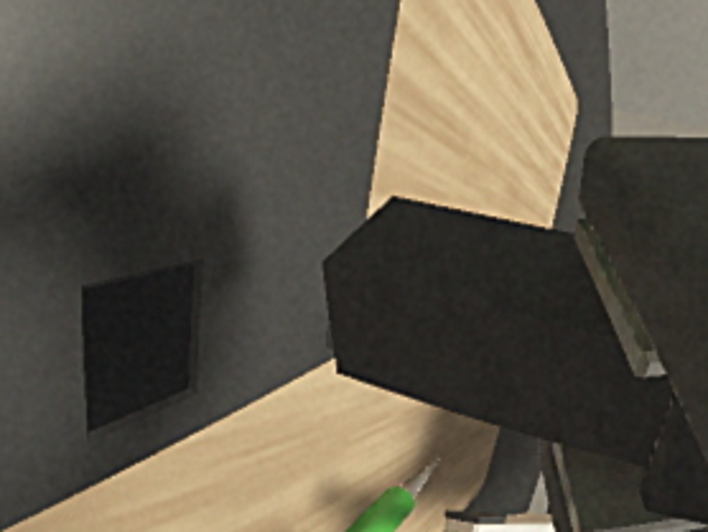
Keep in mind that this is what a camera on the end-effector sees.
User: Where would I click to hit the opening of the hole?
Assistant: (145, 347)
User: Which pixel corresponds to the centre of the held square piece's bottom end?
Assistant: (364, 283)
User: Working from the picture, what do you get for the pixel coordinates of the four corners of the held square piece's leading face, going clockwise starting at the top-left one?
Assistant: (321, 262), (392, 195), (397, 299), (336, 373)
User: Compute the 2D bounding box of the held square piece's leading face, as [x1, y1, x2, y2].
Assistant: [321, 195, 397, 373]
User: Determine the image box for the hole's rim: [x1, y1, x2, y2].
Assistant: [87, 265, 199, 435]
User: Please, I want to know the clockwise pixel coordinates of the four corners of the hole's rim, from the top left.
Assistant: (87, 291), (199, 265), (193, 390), (92, 435)
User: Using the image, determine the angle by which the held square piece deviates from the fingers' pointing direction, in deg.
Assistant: 62
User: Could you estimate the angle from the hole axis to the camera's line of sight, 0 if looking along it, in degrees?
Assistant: 48
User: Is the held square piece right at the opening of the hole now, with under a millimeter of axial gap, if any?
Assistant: No
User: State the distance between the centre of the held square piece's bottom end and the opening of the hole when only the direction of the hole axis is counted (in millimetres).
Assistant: 17.0
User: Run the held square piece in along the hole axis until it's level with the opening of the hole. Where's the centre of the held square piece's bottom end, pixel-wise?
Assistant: (229, 242)
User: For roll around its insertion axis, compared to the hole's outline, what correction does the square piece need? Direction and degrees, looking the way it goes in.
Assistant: Clockwise 22°
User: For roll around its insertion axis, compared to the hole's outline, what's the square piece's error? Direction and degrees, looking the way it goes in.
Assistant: Counterclockwise 22°
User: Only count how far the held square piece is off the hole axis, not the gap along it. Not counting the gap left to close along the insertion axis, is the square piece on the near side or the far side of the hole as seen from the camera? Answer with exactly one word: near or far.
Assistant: far
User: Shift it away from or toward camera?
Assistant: Toward
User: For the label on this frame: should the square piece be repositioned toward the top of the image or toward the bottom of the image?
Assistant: Bottom
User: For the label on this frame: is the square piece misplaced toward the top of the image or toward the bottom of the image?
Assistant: Top
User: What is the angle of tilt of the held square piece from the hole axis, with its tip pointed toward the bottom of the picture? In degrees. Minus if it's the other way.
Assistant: 1
